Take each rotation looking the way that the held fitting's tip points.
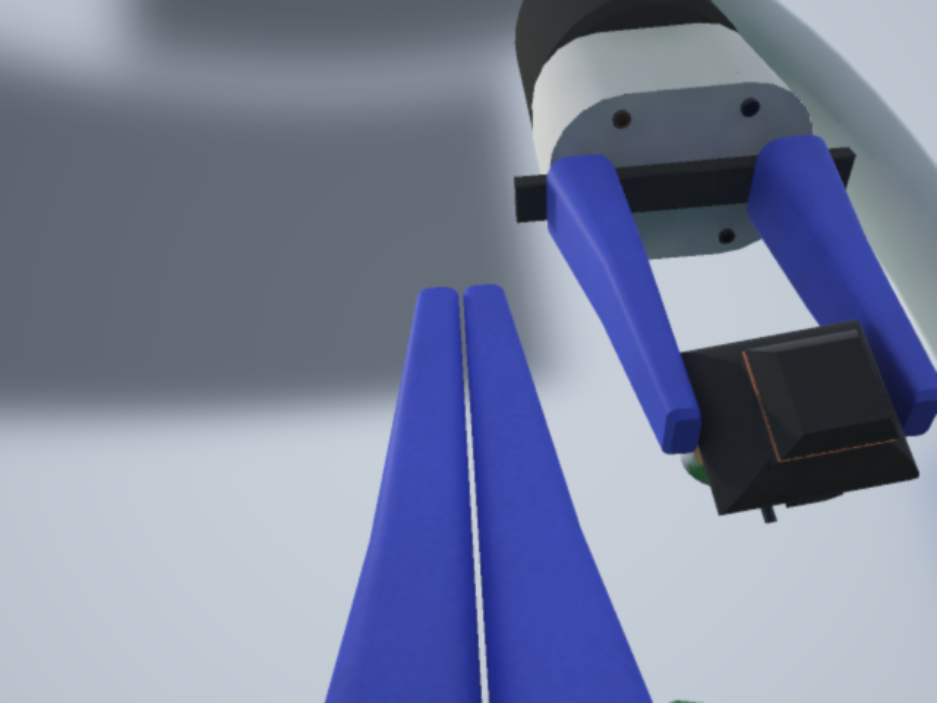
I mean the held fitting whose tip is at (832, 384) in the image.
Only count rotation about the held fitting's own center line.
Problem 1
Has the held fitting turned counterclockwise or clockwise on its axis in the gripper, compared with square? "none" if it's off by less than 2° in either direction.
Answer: Clockwise
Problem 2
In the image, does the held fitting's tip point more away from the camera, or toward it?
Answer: Toward
